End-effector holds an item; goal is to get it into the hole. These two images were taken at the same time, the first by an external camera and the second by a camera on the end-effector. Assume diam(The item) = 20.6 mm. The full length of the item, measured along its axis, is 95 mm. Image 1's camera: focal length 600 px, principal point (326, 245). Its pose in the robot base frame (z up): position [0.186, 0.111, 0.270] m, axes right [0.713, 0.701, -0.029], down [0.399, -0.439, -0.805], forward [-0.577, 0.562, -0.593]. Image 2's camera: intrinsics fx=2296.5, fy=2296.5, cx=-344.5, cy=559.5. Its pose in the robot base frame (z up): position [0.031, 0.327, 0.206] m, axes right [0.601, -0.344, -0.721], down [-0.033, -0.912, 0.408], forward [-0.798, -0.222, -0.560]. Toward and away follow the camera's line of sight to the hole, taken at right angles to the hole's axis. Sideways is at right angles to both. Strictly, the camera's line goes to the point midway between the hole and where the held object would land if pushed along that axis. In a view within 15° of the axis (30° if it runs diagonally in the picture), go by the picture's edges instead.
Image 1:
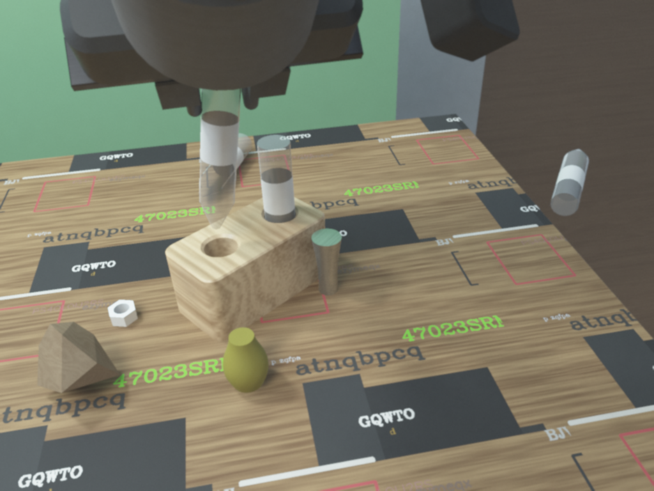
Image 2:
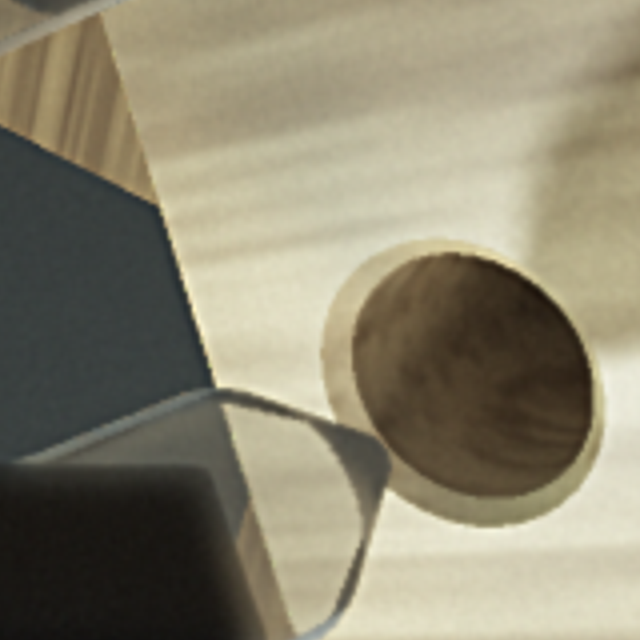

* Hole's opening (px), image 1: (220, 245)
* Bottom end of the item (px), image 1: (216, 227)
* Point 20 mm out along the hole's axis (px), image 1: (216, 218)
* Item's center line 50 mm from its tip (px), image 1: (218, 153)
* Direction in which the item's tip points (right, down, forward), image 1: [-0.14, 0.82, 0.56]
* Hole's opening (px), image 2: (456, 385)
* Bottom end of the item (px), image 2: (360, 463)
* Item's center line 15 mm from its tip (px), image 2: (259, 513)
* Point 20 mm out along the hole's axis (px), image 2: (319, 481)
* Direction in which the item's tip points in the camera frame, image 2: [0.70, -0.27, 0.66]
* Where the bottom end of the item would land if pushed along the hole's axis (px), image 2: (456, 396)
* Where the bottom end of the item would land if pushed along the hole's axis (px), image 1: (219, 245)
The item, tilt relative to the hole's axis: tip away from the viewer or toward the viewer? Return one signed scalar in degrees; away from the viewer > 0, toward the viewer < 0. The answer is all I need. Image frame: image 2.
8.3
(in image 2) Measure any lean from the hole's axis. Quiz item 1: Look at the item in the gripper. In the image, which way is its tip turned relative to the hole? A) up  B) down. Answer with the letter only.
B
